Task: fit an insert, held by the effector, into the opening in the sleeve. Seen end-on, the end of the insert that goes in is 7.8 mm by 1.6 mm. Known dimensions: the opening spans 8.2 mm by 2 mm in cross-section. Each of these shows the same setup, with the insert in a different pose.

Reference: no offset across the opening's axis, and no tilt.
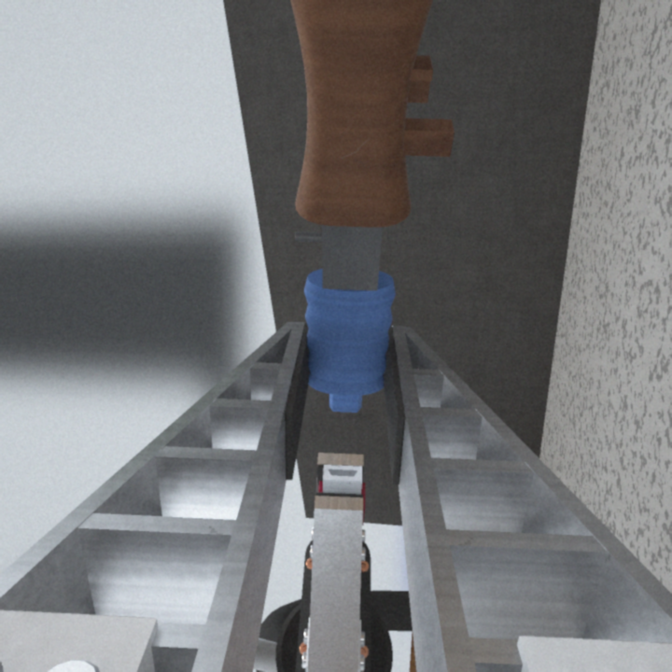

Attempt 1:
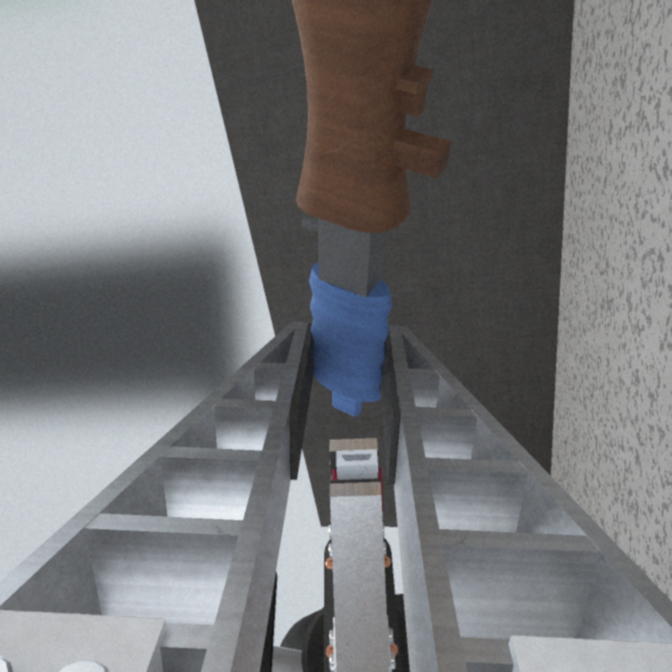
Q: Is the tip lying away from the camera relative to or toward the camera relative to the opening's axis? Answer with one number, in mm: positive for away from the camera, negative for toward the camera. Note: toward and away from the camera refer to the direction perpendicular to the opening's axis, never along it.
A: +0.7
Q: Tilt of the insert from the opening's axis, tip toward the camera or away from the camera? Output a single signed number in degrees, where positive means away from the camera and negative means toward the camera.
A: +1
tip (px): x=345, y=409
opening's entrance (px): x=356, y=457

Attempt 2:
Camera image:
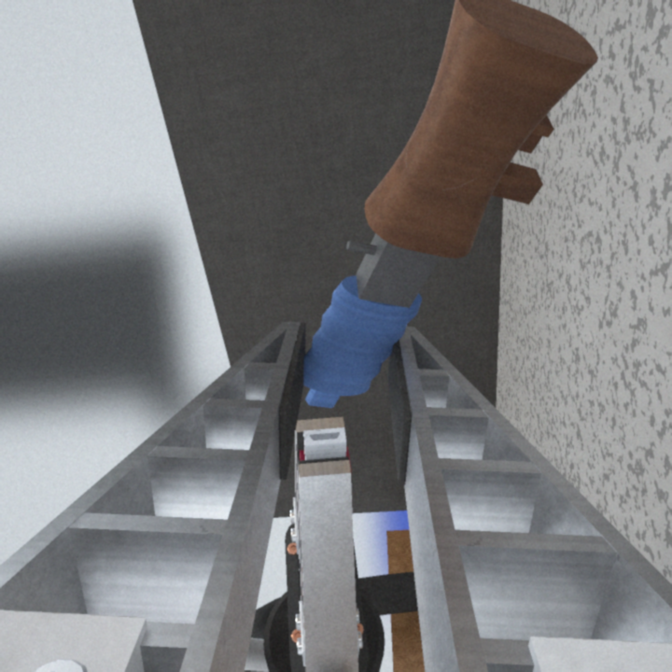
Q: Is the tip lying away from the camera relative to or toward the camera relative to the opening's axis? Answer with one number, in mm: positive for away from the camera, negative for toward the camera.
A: -0.9
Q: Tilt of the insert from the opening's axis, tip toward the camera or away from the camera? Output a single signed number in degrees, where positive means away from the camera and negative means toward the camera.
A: +5
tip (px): x=320, y=403
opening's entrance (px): x=324, y=436

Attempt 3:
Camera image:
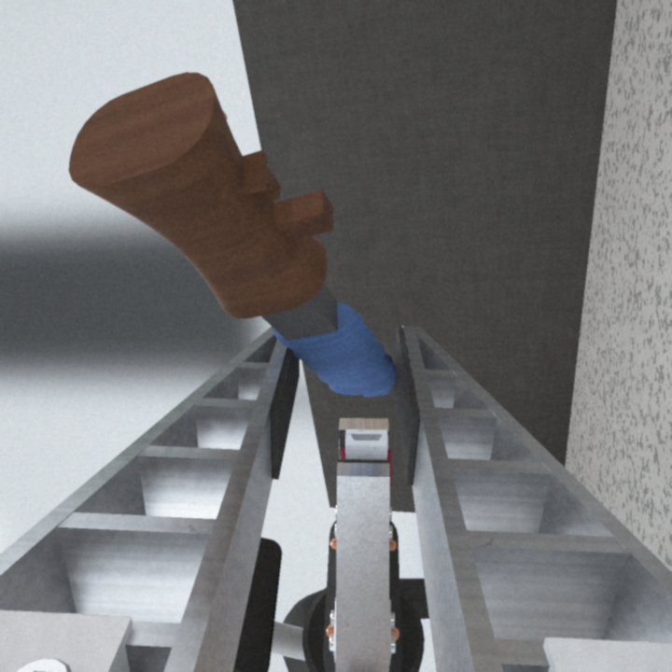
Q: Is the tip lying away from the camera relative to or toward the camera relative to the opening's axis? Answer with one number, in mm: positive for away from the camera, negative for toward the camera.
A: +4.7
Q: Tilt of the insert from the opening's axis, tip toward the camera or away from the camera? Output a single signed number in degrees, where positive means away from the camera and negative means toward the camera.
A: +18
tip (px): x=377, y=392
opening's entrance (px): x=366, y=437

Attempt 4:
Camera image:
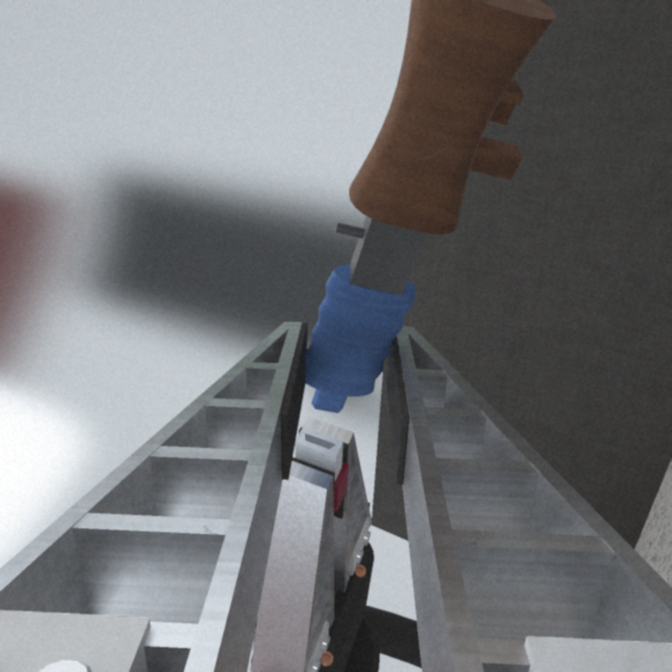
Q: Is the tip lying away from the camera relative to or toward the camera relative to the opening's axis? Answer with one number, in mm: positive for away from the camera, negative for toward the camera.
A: +4.3
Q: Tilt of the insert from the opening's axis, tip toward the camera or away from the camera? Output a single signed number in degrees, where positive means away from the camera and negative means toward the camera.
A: 0
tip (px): x=326, y=408
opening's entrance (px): x=319, y=441

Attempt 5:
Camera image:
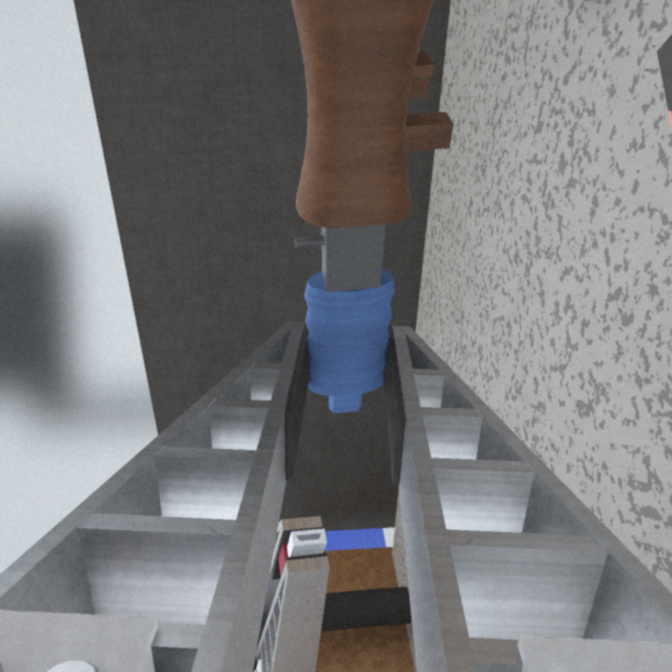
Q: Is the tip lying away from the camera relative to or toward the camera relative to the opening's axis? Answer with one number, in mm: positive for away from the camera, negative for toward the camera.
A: +1.5
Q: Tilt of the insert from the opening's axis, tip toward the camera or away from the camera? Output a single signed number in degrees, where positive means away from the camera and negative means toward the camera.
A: +3
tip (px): x=345, y=409
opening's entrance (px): x=309, y=537
